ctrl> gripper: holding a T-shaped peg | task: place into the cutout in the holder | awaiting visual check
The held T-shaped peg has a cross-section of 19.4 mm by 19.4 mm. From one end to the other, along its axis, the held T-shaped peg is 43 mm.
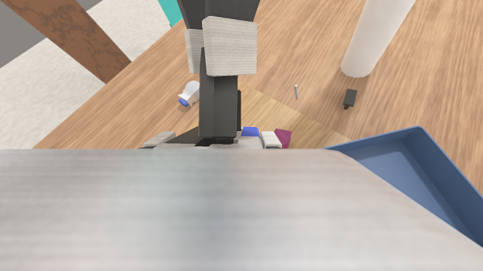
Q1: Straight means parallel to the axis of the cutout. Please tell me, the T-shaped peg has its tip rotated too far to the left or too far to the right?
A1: Too far to the left.
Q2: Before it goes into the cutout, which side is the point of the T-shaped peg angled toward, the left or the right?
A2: It's angled toward the left.
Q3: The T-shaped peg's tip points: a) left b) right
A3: a
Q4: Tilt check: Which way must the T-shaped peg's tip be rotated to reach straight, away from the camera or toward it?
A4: The tip must be rotated 12° away from the camera.
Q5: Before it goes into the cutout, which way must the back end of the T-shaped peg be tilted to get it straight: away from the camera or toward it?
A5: The back end must be tilted 12° toward the camera.
